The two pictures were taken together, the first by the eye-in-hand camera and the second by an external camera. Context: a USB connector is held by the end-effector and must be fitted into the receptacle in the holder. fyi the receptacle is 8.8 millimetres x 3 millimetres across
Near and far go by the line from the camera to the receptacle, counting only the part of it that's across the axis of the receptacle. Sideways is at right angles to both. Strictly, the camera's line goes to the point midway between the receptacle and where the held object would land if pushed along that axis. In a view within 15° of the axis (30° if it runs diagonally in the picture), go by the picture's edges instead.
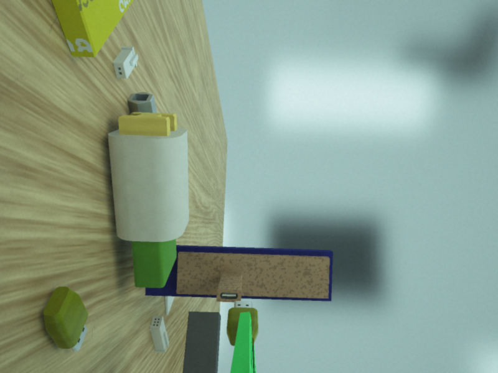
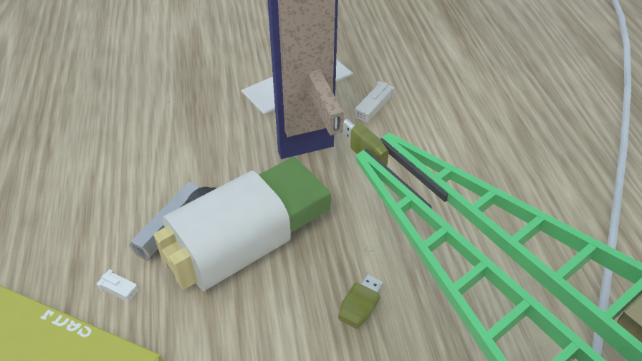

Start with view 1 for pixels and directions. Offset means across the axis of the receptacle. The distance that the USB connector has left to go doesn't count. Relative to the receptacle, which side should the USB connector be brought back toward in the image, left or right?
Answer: Left
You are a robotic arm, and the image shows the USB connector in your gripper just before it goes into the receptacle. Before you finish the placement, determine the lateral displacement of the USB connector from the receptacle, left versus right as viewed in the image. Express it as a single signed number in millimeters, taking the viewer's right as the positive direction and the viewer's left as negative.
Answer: +7 mm
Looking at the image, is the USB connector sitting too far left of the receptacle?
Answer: No
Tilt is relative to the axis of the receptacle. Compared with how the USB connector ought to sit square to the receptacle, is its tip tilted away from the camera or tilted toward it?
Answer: Toward it
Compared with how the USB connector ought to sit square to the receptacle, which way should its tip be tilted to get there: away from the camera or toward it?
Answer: Away from the camera
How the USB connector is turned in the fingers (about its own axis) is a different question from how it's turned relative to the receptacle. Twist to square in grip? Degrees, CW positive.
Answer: -8°
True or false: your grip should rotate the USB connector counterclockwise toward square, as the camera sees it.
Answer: True
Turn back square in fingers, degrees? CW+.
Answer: -8°
